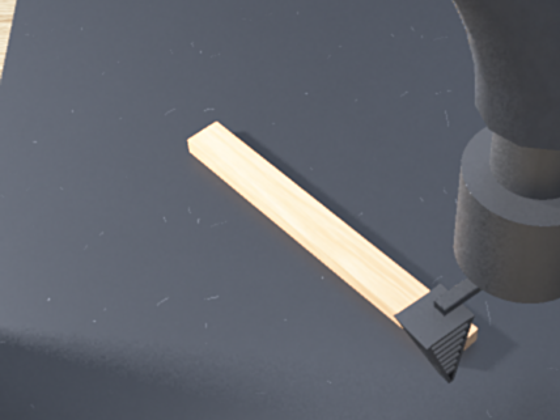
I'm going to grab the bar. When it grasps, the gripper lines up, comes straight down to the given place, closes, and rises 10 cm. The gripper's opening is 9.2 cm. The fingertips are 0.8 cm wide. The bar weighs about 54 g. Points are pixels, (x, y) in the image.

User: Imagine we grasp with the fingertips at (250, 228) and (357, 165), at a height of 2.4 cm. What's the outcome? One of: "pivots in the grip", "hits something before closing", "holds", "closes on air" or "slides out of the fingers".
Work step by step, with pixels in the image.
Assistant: Way in: clear.
Between the pads: nothing. They close 1.1 cm short of it.
Answer: closes on air
